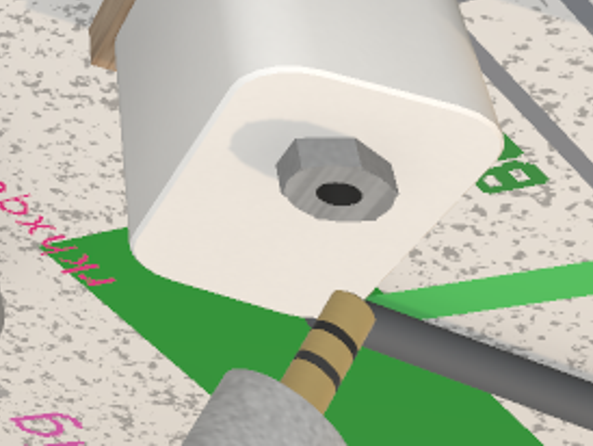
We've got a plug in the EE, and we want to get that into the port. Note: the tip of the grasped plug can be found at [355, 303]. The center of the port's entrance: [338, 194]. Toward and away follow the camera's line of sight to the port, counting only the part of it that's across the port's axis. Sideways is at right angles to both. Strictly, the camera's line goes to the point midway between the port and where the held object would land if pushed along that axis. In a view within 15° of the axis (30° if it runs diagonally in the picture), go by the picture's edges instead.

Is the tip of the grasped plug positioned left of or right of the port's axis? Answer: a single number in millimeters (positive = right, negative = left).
-1
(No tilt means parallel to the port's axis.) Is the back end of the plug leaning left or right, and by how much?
Left, 30°
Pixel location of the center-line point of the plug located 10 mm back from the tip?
[306, 388]
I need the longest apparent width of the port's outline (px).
47
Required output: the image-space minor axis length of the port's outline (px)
24
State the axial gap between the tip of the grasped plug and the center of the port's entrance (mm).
10
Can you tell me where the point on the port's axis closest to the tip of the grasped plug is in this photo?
[363, 304]
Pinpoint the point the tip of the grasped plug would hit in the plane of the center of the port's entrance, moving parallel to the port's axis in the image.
[331, 193]
